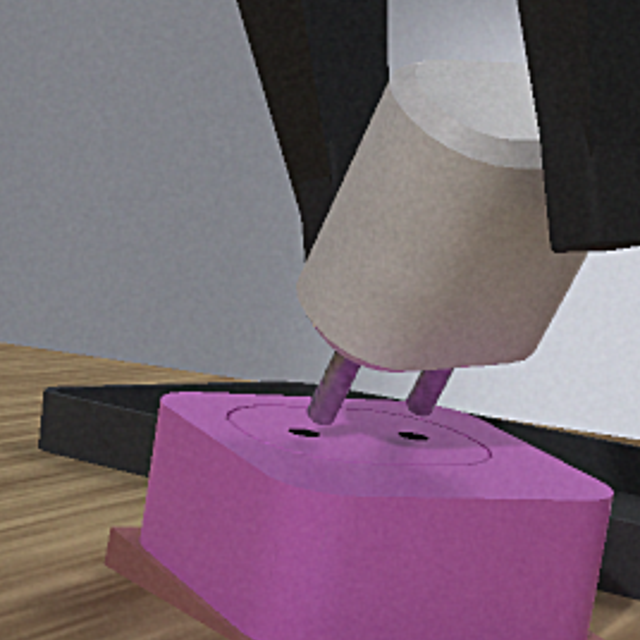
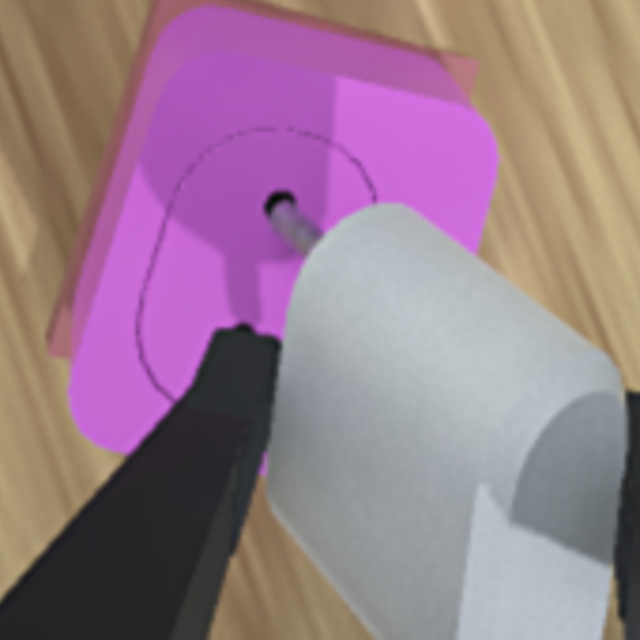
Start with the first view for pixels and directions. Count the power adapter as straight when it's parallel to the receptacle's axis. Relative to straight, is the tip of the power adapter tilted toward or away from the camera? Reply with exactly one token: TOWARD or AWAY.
AWAY
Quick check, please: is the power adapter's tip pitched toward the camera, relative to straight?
No
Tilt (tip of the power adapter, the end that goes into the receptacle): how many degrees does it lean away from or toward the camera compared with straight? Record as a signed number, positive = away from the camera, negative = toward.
23°
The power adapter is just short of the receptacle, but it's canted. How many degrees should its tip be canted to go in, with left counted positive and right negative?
-14°
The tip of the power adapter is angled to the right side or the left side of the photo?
It is angled to the left side.
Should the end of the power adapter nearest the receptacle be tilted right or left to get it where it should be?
right
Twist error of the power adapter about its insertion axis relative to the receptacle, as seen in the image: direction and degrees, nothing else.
counterclockwise 11°
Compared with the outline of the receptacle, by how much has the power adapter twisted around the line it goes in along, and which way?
Anticlockwise, 11°.
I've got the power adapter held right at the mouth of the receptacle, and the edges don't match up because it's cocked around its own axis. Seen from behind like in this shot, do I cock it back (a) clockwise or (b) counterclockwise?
a
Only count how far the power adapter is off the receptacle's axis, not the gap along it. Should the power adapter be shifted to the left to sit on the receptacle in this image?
Yes
